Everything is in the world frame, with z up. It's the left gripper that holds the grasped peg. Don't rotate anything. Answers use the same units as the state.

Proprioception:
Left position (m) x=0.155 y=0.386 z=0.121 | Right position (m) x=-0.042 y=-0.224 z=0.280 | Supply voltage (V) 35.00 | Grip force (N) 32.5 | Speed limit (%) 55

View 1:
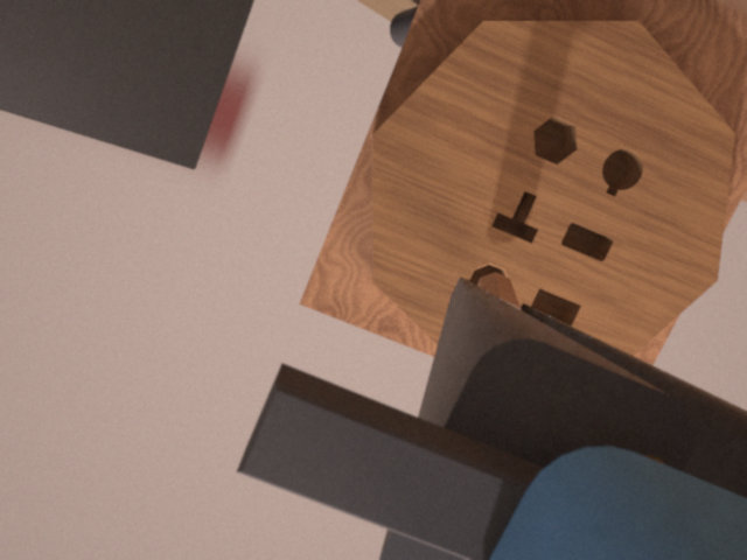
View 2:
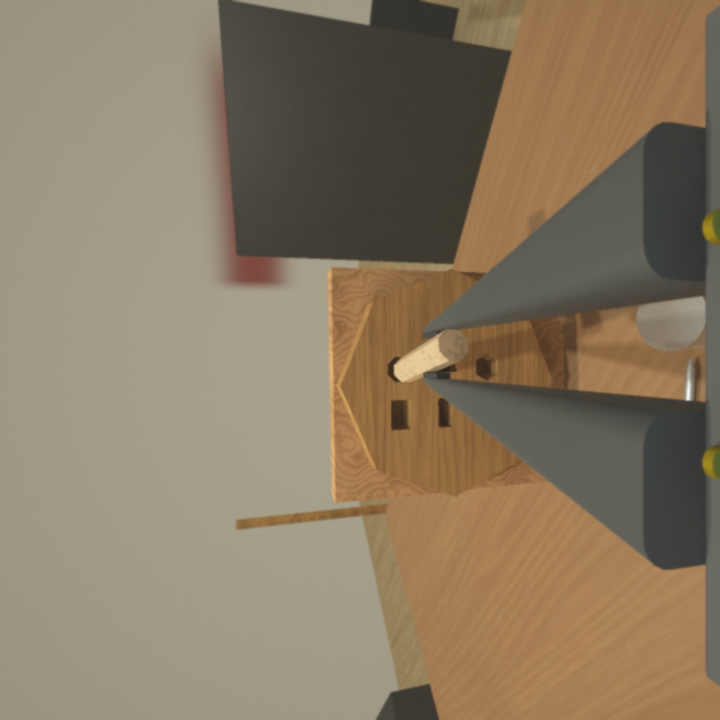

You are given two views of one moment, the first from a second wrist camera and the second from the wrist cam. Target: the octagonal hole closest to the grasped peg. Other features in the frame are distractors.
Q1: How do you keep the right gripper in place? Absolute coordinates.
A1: x=-0.042 y=-0.224 z=0.280

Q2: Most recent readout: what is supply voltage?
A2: 35.00 V
